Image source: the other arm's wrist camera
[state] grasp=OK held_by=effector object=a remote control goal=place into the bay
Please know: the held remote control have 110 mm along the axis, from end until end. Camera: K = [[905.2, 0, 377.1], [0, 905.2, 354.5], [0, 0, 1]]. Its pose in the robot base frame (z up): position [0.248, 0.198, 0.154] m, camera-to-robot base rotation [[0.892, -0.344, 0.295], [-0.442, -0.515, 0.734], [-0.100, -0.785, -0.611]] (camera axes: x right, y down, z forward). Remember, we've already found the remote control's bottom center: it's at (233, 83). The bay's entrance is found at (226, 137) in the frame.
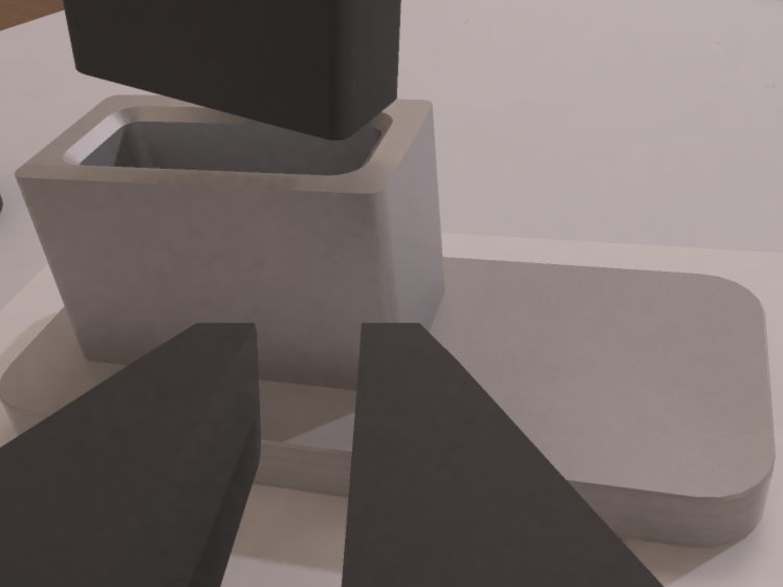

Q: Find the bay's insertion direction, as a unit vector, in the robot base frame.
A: [0.00, 0.00, -1.00]
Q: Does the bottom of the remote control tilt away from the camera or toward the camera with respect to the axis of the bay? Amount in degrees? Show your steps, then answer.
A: If it were straight, the remote control would be seen about 70° from end-on
It's seen about 67° from end-on
Its rear end leans 70 - 67 = 3° toward the camera, so its bottom points away from the camera
So: away, 3 degrees
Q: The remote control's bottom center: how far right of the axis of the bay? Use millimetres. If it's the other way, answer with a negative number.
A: +2.4
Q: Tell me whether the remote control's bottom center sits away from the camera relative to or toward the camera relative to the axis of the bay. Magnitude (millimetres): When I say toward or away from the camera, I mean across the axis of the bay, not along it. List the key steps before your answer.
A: Bottom at (233, 83), bay at (226, 137)
Gap along the axis ≈ 10.0 mm
Pushed straight in, it lands at (247, 152)
Its miss has a component of 18.5 px toward the camera
Scale that way ≈ 2.88 px/mm
Offset = 18.5 / 2.88 = 6.4 mm
So: toward, 6.4 mm
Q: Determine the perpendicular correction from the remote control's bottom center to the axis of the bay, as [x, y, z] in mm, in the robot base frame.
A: [-0.8, 6.8, 0.0]
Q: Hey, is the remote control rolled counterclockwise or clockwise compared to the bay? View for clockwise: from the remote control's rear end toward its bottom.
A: clockwise
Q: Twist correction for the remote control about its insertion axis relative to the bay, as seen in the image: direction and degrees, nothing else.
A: counterclockwise 11°
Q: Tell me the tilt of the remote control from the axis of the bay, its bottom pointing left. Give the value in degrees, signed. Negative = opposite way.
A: +7
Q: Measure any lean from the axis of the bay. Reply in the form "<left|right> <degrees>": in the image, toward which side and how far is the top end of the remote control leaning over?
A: right 7
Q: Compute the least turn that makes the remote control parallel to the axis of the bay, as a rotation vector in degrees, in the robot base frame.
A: [-5, -6, 0]
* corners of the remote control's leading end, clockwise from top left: (68, 71), (145, 33), (403, 96), (343, 145)
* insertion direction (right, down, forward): [0.10, 0.78, 0.61]
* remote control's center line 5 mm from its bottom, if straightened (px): (226, 46)
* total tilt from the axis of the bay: 8 degrees
